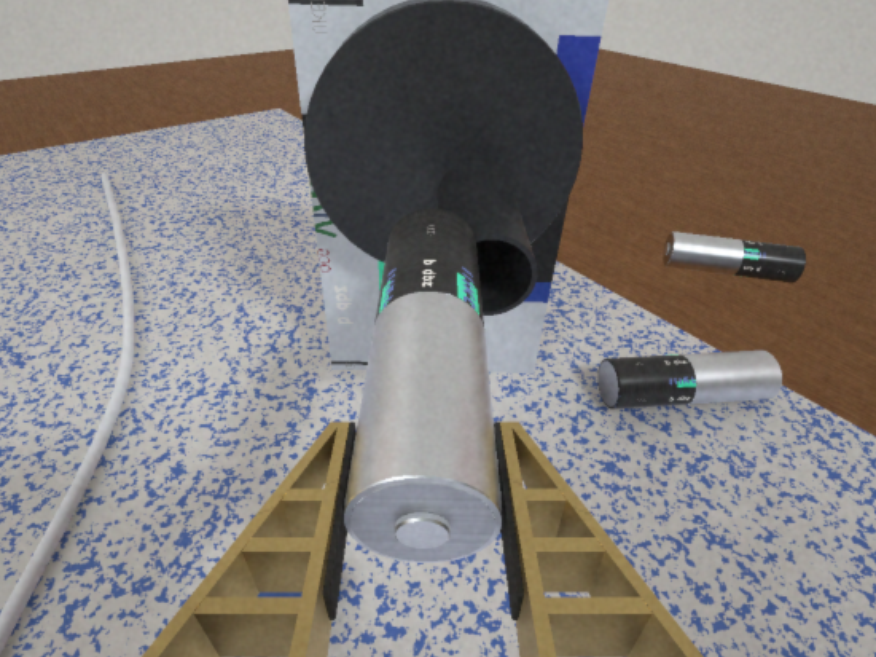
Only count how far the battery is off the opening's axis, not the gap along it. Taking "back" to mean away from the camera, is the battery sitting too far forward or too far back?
too far forward
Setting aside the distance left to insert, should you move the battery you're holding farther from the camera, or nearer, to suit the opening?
Farther
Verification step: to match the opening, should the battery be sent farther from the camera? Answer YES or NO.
YES
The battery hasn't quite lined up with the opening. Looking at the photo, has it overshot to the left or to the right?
It has overshot to the left.
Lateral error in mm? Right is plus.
-13 mm
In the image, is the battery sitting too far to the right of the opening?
No
